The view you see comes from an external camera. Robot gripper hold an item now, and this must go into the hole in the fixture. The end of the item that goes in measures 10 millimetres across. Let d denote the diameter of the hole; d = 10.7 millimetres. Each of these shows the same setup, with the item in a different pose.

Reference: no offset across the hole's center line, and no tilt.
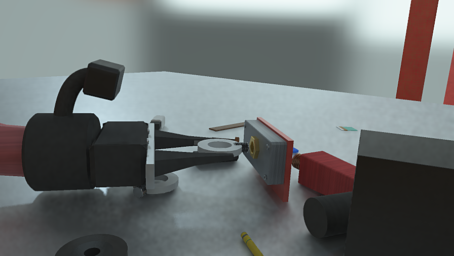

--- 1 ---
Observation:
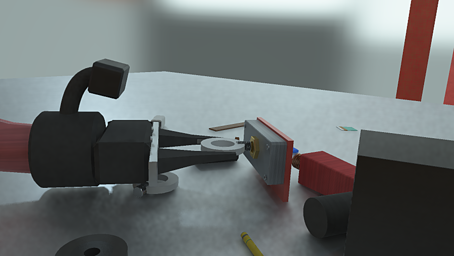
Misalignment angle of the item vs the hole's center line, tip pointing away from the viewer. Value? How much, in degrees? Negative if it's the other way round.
+2
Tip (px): (250, 145)

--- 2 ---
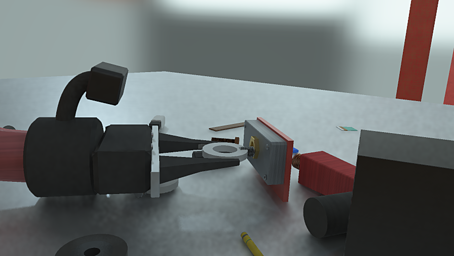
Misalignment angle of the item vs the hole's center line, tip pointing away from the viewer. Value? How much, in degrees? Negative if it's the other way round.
0
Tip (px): (253, 151)

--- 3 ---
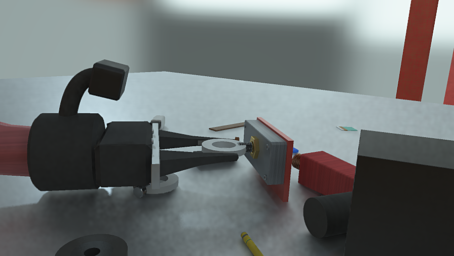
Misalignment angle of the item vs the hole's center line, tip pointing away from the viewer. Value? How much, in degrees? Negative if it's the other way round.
0
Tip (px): (251, 147)

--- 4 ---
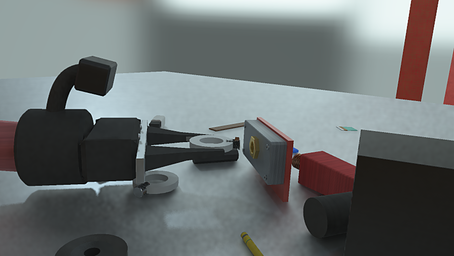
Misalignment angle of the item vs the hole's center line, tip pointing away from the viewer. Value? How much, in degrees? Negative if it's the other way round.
-11
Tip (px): (239, 144)

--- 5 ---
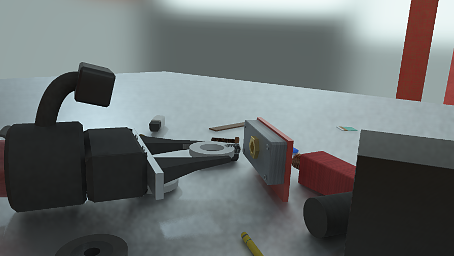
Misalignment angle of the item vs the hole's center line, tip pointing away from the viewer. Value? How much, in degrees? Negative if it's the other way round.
+11
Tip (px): (238, 148)

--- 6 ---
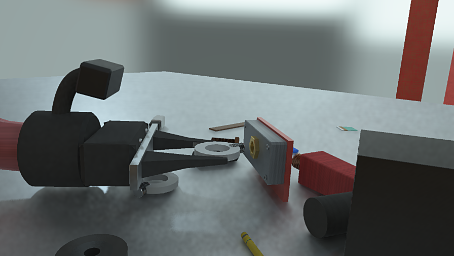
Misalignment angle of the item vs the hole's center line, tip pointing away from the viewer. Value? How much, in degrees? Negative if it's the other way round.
+17
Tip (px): (242, 147)

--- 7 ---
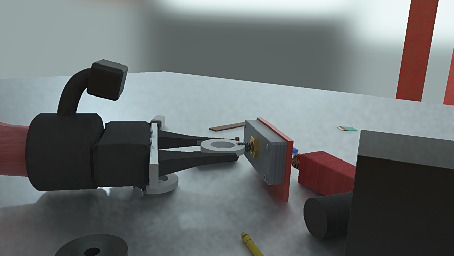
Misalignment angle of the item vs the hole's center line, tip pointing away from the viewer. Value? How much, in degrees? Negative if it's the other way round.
0
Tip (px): (250, 147)
